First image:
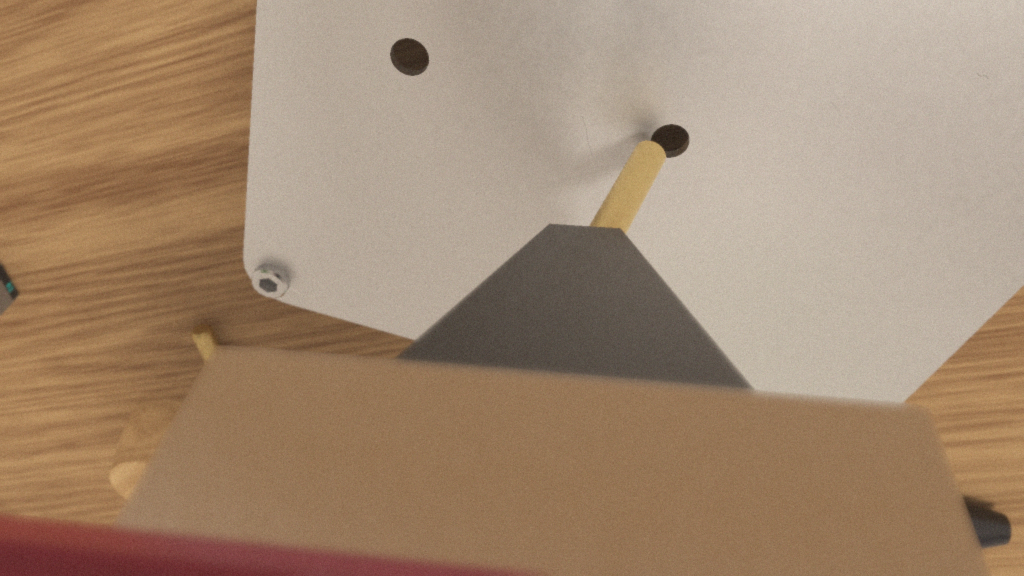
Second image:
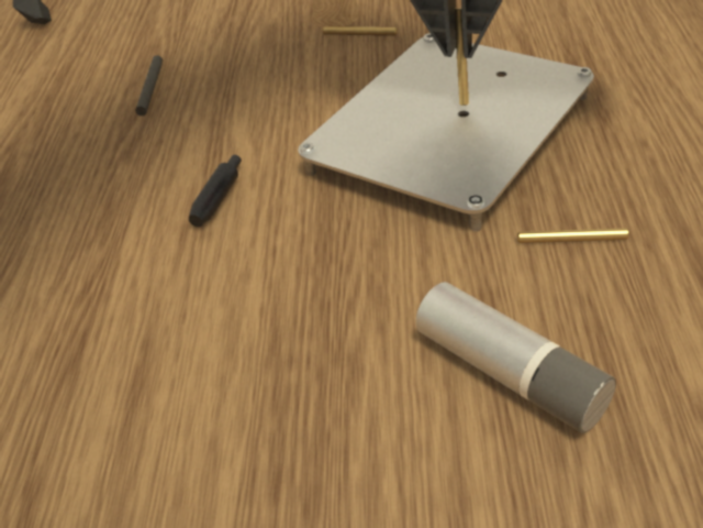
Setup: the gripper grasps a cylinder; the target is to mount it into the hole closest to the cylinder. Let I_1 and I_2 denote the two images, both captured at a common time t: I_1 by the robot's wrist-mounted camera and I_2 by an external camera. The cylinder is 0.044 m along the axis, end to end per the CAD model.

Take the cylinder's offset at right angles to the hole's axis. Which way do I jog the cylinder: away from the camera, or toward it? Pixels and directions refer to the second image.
toward
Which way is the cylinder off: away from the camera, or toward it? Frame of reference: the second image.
away
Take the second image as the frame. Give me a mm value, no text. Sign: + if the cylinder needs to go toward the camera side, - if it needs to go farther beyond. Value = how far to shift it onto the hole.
2.7
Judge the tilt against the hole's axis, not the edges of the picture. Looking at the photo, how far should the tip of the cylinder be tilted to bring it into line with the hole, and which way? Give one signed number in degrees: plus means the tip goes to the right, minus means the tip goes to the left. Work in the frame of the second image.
-2°
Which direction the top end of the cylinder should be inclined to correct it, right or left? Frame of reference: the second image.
It should be inclined to the right.
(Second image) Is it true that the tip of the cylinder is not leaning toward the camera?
No
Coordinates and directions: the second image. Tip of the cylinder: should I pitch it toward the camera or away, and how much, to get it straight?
Away, 20°
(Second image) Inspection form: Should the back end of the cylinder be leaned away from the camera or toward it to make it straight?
The back end should be leaned 20° toward the camera.
